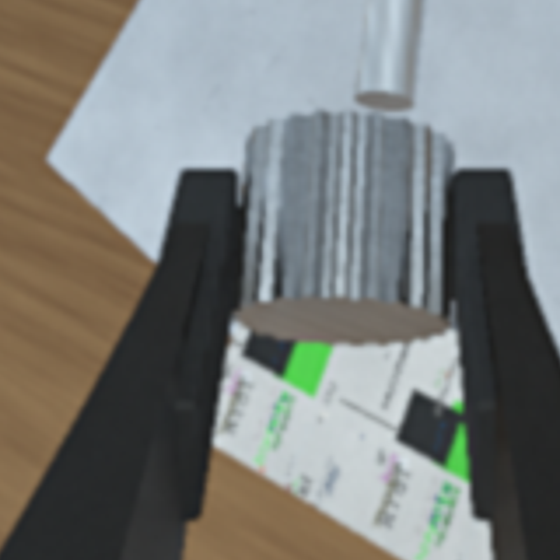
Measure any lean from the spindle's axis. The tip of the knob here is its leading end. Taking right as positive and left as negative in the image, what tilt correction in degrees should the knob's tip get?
4°

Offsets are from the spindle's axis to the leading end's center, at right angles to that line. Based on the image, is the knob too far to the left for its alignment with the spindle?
Yes

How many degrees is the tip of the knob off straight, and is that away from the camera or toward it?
2°, away from the camera
